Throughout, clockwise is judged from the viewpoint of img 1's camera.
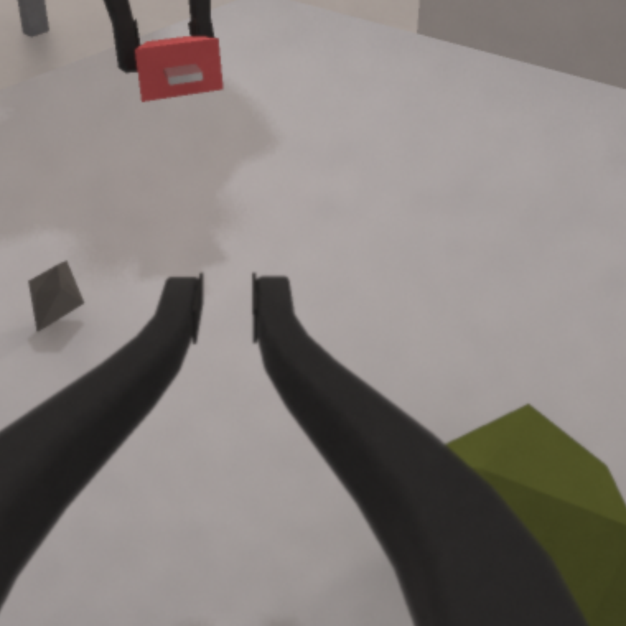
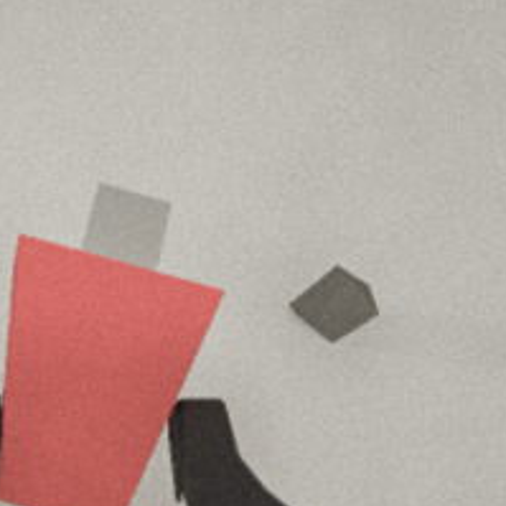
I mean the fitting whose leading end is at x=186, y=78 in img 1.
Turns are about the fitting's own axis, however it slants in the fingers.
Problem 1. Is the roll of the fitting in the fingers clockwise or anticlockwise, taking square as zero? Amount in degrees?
Anticlockwise, 8°
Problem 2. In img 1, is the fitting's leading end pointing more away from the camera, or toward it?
Toward
